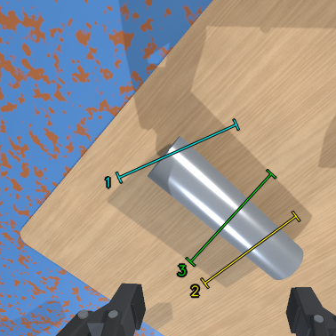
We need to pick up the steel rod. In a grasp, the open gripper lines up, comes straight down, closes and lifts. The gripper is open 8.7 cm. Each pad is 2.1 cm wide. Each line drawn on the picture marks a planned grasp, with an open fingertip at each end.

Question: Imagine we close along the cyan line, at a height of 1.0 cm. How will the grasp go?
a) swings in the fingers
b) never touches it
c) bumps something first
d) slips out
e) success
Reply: a
